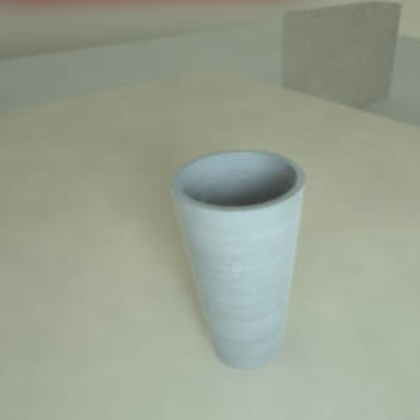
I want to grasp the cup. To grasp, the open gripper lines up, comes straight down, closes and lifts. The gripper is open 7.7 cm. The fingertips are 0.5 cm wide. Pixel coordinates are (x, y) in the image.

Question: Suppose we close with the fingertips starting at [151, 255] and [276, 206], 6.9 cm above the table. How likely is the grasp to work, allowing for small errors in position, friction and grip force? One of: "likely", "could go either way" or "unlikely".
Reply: could go either way
